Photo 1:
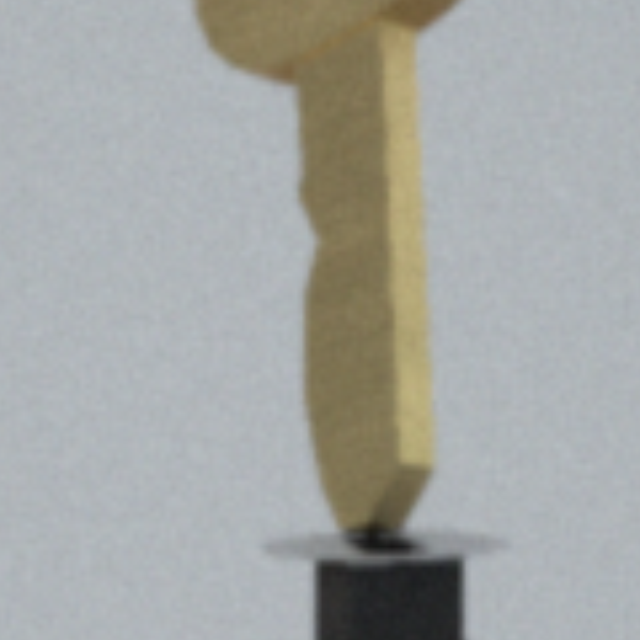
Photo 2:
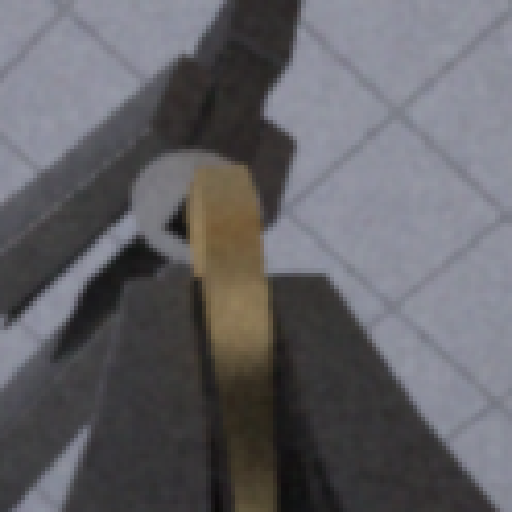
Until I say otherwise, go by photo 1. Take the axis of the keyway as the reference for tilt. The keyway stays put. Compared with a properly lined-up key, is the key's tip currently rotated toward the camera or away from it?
The tip is rotated 17° toward the camera.

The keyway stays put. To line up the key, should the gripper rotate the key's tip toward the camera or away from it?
Rotate the tip 17° away from the camera.

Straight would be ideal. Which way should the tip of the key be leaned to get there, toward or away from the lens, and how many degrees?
Away from the lens, 17°

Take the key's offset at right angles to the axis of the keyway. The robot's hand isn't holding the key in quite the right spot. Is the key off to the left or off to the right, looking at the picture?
It's off to the left.

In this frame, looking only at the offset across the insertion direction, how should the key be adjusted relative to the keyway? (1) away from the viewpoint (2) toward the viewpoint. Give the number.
2

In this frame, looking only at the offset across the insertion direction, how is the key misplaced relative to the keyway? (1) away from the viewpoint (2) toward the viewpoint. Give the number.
1

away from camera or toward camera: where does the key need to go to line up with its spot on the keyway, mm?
toward camera, 1.7 mm
